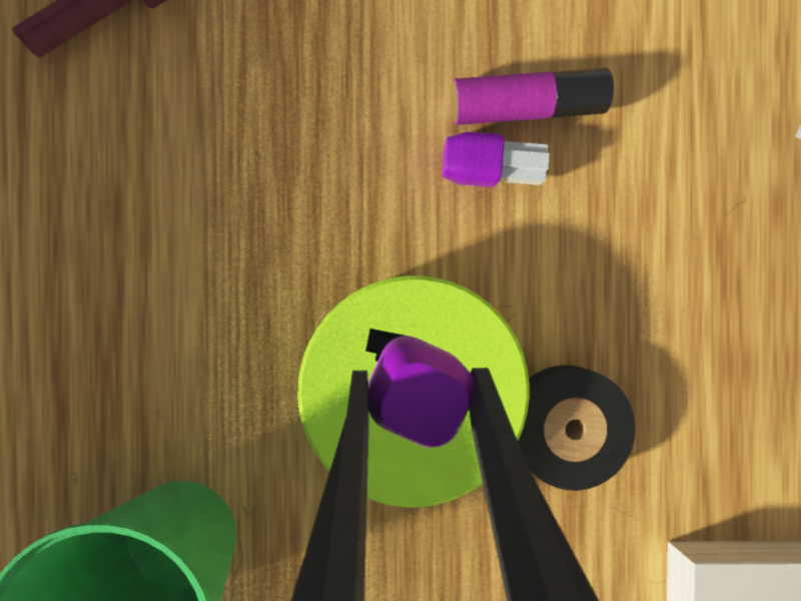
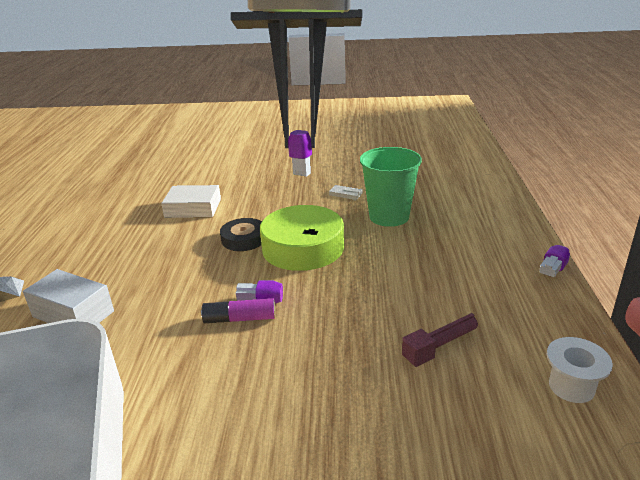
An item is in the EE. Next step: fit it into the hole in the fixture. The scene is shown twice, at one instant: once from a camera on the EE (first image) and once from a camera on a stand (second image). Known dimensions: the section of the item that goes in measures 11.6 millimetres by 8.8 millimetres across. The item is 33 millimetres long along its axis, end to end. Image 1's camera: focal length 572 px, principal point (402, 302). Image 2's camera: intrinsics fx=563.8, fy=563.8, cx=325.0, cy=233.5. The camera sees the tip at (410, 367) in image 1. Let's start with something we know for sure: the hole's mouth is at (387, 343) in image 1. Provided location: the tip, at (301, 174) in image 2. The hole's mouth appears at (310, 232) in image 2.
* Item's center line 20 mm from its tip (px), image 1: (418, 387)
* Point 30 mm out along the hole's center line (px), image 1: (390, 353)
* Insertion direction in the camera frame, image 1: [-0.05, -0.01, 1.00]
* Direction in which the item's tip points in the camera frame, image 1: [-0.05, -0.06, 1.00]
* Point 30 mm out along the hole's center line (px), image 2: (308, 199)
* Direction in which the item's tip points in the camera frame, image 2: [0.04, 0.88, 0.47]
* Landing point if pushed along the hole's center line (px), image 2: (305, 232)
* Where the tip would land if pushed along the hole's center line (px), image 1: (400, 346)

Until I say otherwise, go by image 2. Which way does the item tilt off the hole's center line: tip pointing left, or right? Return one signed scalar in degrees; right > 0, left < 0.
0

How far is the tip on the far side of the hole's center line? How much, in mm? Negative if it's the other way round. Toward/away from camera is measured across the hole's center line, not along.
1.0

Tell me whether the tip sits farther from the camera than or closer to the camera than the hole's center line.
Farther

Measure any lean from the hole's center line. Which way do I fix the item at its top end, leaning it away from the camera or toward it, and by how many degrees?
Toward the camera, 3°

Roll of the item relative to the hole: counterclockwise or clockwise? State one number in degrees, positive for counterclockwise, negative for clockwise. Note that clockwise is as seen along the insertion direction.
-13

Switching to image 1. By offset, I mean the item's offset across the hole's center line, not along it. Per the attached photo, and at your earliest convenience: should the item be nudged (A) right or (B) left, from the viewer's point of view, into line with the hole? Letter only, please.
B

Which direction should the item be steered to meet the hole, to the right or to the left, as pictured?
It should be steered to the left.
